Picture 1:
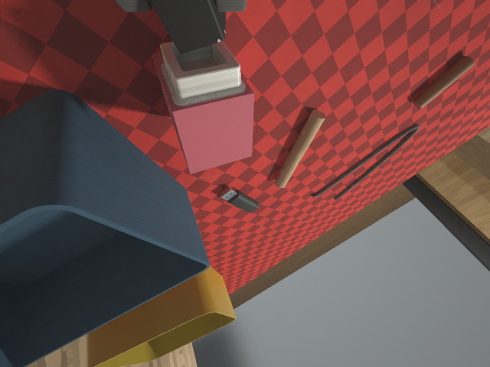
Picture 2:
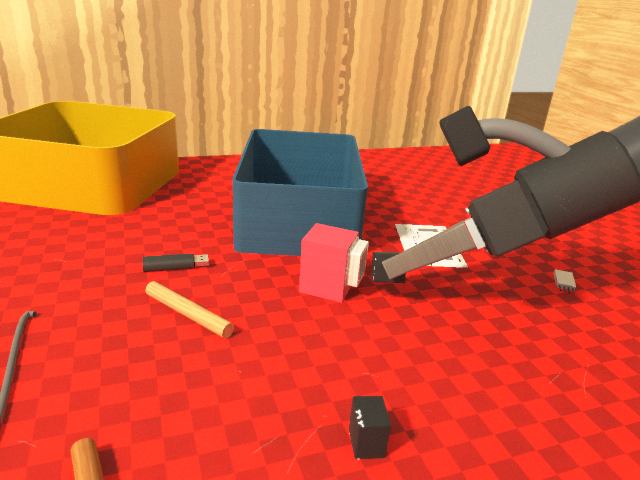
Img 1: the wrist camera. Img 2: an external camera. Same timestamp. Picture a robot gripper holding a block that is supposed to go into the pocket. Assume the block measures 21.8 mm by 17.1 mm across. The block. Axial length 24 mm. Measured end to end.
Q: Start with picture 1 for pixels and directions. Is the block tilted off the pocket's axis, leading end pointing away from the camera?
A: Yes
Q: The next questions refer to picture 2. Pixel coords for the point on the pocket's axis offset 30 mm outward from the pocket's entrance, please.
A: (400, 272)
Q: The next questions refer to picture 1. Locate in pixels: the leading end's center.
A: (203, 29)
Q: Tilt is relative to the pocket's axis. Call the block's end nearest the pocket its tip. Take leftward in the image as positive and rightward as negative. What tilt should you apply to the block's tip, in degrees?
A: 18°
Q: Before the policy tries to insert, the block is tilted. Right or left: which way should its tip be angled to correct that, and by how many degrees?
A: Left, 18 degrees
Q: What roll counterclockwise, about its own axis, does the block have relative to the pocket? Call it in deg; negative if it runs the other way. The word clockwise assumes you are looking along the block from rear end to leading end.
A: -22
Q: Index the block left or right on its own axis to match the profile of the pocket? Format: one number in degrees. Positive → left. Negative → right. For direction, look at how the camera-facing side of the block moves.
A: -22
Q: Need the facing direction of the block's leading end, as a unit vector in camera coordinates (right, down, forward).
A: [0.29, 0.45, 0.84]
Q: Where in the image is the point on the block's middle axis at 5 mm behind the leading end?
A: (197, 15)
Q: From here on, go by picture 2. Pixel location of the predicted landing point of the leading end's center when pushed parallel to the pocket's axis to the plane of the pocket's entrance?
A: (362, 263)
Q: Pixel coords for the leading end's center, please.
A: (373, 266)
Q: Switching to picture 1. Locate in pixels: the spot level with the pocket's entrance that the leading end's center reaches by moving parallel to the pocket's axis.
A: (206, 55)
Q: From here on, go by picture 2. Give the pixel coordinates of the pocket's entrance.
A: (363, 264)
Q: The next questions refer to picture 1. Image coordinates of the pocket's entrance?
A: (198, 54)
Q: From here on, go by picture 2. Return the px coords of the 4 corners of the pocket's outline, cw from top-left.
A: (367, 247), (364, 271), (358, 281), (361, 256)
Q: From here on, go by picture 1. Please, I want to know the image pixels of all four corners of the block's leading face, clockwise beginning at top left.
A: (186, 21), (226, 6), (225, 40), (179, 55)
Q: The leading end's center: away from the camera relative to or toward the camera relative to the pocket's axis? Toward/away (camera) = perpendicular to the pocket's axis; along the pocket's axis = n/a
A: Toward
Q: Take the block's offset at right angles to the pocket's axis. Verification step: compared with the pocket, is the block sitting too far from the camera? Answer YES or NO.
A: NO
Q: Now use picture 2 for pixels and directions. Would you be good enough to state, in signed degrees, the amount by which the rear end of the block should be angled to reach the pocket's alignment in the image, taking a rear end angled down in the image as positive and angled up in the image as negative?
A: +10°
